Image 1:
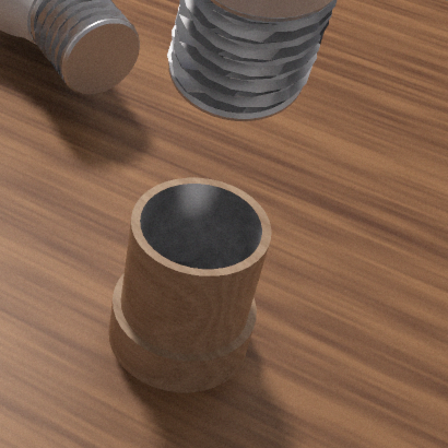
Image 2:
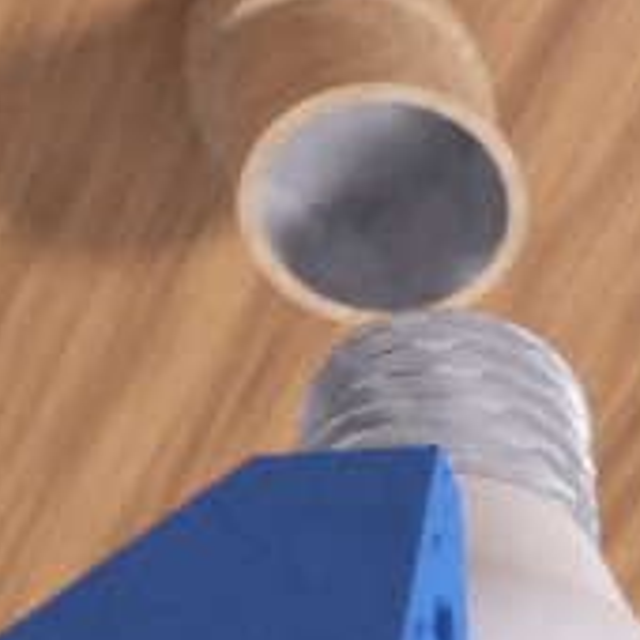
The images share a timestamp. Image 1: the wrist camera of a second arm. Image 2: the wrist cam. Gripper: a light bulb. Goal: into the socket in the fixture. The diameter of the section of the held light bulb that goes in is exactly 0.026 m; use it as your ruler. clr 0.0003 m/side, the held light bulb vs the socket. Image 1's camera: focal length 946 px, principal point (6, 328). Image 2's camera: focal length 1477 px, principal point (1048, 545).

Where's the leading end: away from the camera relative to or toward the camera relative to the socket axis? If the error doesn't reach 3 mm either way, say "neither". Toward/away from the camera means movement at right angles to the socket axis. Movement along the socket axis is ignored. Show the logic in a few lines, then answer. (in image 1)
Image 1: leading end at (235, 70), socket at (200, 224)
Image 2: leading end at (450, 414), socket at (389, 211)
Let g be the gap along the axis, d the offset away from image 1's camera, and s the offset to the right in image 1
s ≈ 0.5 mm
In image 1 it looks 28.9 mm out along the axis: 0.72 g + 0.69 d = 28.9
In image 2 it looks -1.2 mm across the axis (right is positive): 0.92 d - 0.39 s = -1.2
Solving: g = 41.2 mm, d = -1.1 mm
Final answer: neither
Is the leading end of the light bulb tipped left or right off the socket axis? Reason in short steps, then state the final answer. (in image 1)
Leading end at (235, 70)
10 mm back along its center line: (247, 31)
If it were straight, that would be at (245, 23)
The difference has a component of 3.0 px right
At about 5.77 px/mm, that's 3.0 / 5.77 = 0.5 mm
Its back end leans asin(0.5 / 10) = 3° that way, so its leading end points left
Final answer: Left
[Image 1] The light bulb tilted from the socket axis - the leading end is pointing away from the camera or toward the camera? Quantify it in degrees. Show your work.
Leading end at (235, 70)
10 mm back along its center line: (247, 31)
If it were straight, that would be at (245, 23)
The difference has a component of 6.5 px toward the camera
At about 3.23 px/mm, that's 6.5 / 3.23 = 2.0 mm
Its back end leans asin(2.0 / 10) = 12° that way, so its leading end points away from the camera
Final answer: 12 degrees away
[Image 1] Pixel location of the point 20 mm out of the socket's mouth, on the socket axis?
(215, 154)
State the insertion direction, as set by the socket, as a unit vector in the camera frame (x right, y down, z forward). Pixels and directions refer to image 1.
[0.01, 0.63, 0.78]
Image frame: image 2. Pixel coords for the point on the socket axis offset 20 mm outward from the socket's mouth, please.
(422, 299)
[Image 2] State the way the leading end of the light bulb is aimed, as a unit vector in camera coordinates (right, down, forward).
[-0.27, -0.65, 0.71]
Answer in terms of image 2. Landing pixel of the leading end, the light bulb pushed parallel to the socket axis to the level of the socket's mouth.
(378, 214)
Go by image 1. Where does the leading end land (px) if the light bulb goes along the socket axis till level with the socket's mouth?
(202, 228)
